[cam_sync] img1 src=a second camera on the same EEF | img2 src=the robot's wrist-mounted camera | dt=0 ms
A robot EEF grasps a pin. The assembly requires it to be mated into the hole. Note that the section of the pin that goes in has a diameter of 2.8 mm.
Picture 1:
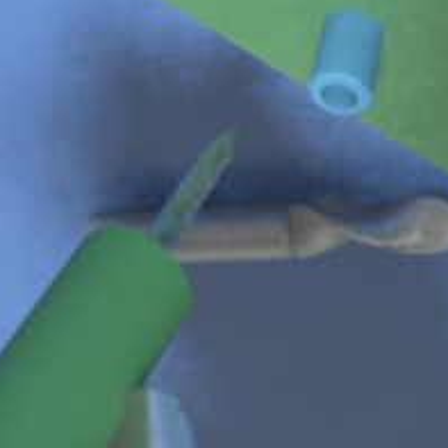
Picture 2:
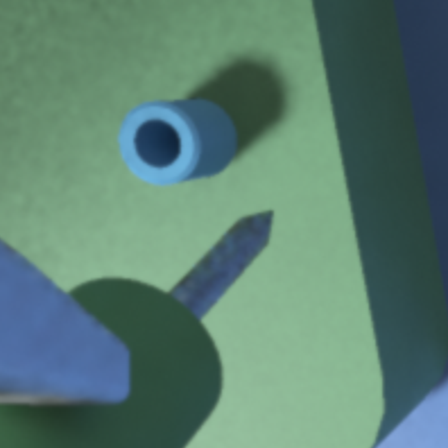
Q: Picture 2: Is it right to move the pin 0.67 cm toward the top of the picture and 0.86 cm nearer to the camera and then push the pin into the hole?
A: Not yet. That move goes the wrong way. Swing the pin's rear end 16 degrees toward the top of the picture and 8 degrees nearer to the camera, pivoting on its tip. Move the pin 0.67 cm toward the top of the picture and 0.86 cm further from the camera. Then push it straight in.
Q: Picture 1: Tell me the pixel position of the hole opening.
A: (338, 96)
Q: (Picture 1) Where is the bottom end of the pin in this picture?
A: (234, 128)
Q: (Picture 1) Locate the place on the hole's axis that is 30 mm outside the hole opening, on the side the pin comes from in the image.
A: (281, 359)
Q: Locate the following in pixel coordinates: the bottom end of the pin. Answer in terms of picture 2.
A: (271, 212)
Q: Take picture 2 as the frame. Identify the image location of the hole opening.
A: (157, 143)
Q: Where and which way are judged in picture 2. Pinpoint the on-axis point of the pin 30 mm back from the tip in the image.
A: (96, 402)
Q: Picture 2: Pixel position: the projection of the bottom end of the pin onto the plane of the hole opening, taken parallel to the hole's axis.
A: (284, 208)
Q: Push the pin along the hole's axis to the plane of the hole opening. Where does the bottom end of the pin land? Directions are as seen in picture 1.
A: (241, 103)
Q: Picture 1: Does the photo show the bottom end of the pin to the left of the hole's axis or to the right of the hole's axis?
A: Left
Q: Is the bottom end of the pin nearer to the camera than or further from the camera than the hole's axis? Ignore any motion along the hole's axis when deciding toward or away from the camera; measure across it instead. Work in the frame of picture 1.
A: Further
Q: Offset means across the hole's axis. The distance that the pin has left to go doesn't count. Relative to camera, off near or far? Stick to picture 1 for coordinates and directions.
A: Far
